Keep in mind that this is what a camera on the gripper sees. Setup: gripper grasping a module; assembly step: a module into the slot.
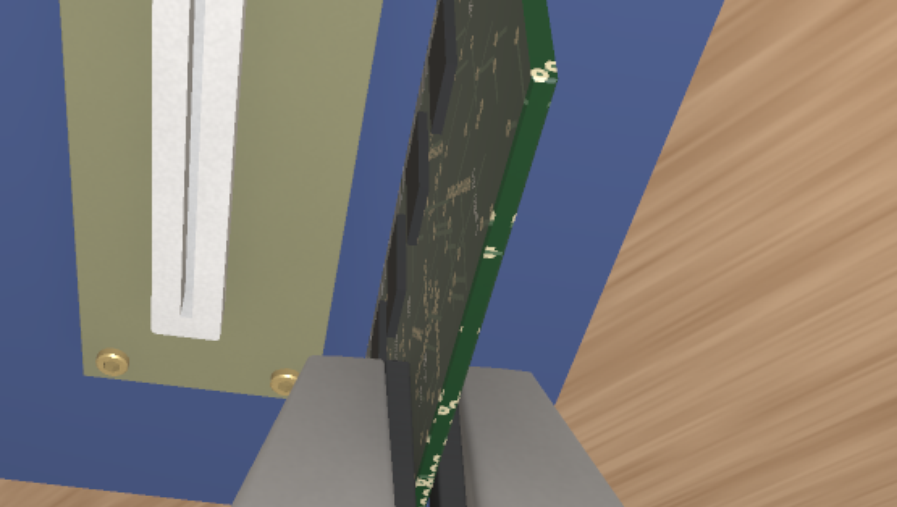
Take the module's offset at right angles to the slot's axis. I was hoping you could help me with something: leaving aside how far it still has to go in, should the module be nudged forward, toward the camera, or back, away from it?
back
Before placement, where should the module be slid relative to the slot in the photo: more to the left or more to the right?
It should be slid more to the left.
